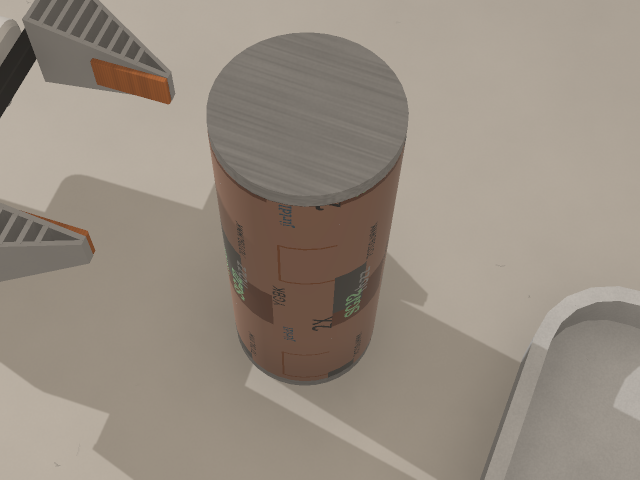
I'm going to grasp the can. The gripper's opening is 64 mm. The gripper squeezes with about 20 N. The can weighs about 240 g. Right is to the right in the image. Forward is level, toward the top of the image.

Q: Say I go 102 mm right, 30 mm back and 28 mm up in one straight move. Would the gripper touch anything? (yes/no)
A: yes
